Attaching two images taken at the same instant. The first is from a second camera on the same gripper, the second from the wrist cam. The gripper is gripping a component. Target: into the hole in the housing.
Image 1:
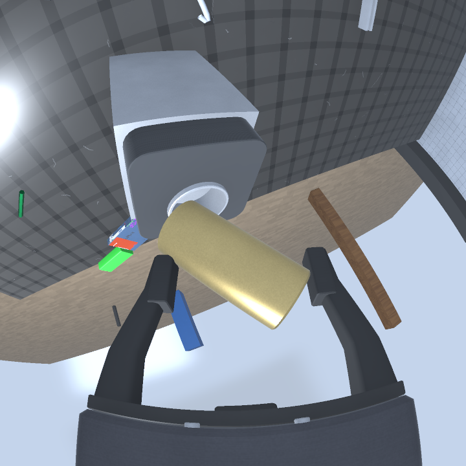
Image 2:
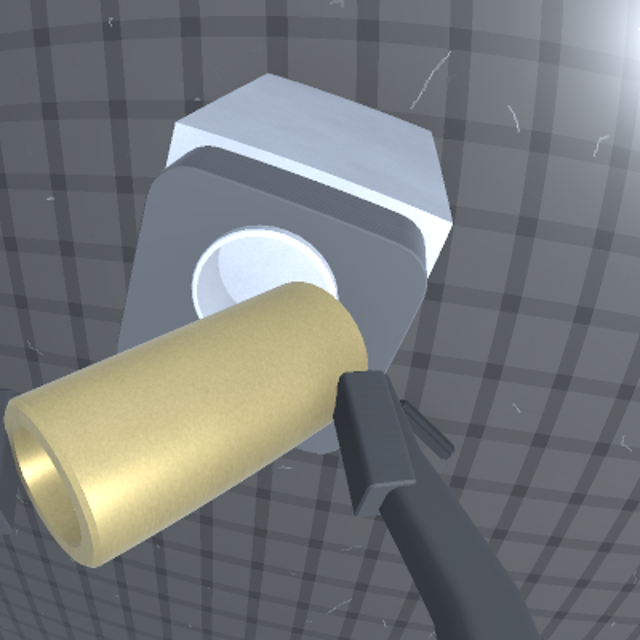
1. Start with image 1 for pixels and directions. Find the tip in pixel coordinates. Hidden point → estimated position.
[179, 228]
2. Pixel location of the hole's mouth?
[199, 208]
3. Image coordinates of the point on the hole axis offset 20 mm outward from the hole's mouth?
[212, 236]
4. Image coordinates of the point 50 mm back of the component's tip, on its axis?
[259, 280]
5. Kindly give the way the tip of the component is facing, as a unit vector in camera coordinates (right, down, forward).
[-0.82, -0.50, 0.27]
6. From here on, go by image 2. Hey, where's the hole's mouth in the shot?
[261, 300]
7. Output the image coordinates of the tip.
[310, 350]
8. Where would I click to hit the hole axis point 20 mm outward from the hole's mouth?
[241, 342]
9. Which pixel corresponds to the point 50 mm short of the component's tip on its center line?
[132, 443]
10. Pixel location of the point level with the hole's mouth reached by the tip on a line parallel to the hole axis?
[317, 327]
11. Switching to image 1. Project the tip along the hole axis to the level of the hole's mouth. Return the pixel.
[174, 212]
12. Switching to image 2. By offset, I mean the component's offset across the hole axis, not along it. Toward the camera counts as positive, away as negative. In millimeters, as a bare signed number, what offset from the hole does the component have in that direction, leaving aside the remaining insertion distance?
-1.4
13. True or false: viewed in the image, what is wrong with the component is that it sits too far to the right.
True
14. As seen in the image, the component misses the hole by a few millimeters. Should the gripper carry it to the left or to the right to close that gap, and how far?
To the left, 15.2 mm
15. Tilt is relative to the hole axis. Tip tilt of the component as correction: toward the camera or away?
As correction, the tip should be tilted 8° away from the camera.
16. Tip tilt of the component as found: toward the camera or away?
As found, the tip is tilted 8° toward the camera.
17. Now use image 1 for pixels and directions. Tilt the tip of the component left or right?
Right
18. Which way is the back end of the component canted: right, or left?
It's canted right.
